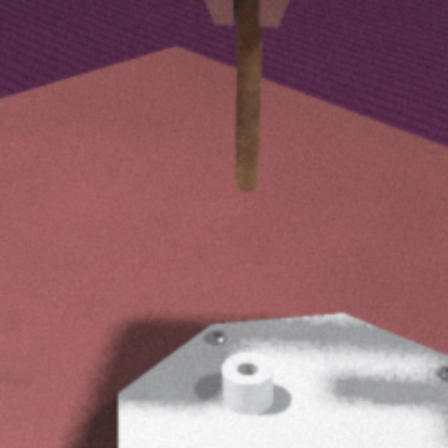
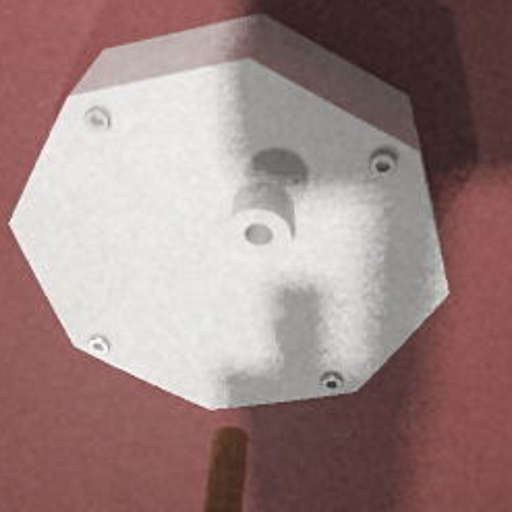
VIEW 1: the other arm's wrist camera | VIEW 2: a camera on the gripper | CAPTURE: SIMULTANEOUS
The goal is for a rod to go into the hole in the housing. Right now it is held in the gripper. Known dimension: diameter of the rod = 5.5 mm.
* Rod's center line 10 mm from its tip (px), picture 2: [225, 483]
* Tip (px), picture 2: [231, 432]
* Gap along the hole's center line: 54.4 mm
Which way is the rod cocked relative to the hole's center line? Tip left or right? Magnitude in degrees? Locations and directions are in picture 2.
Left, 2°
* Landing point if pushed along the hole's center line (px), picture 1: [248, 366]
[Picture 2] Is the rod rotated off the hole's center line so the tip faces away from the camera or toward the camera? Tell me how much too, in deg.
Toward, 1°
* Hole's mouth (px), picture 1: [247, 368]
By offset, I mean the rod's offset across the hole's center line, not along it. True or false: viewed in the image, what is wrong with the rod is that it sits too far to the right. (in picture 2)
True
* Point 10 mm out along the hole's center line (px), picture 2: [253, 264]
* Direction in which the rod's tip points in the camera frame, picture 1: [0.00, 0.84, 0.54]
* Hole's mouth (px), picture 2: [258, 235]
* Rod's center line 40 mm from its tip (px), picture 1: [249, 20]
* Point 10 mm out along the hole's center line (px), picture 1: [247, 338]
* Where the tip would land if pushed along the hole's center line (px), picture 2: [262, 236]
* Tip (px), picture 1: [246, 188]
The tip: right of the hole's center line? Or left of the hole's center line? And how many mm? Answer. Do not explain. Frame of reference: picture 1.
Right, 0.2 mm
